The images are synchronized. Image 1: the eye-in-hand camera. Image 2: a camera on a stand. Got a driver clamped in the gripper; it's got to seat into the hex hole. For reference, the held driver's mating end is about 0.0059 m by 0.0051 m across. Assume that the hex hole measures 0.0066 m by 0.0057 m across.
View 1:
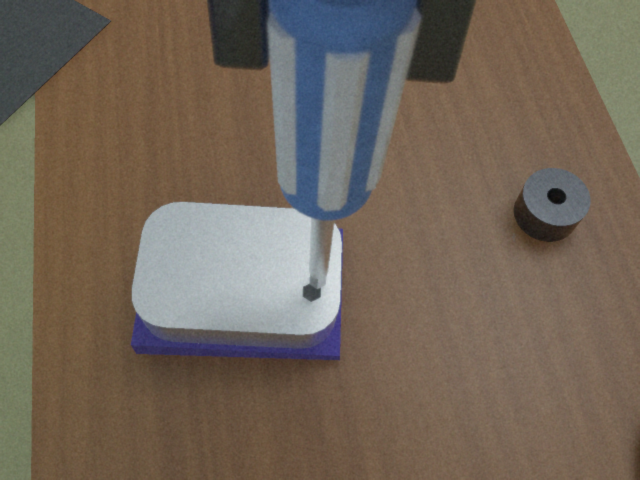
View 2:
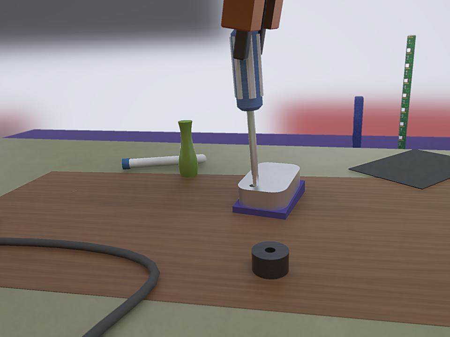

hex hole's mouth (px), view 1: [311, 292]
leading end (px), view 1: [317, 280]
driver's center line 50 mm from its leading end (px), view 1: [323, 211]
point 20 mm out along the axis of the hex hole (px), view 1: [314, 267]
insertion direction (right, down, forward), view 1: [-0.06, 0.42, 0.91]
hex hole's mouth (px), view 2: [252, 185]
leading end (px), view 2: [256, 185]
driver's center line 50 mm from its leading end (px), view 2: [251, 126]
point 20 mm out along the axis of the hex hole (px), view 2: [251, 163]
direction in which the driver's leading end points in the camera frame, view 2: [0.10, 0.94, 0.33]
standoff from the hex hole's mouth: 1.4 mm
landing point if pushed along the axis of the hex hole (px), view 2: [256, 186]
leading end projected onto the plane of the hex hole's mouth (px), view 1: [317, 282]

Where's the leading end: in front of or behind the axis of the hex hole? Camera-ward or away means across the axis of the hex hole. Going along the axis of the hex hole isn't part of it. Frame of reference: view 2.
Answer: in front

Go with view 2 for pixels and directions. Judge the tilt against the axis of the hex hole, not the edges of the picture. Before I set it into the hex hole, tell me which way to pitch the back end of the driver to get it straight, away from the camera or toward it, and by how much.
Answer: Toward the camera by 2°

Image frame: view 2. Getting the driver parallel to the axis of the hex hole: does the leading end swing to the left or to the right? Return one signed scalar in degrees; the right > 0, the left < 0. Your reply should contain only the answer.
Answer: -1
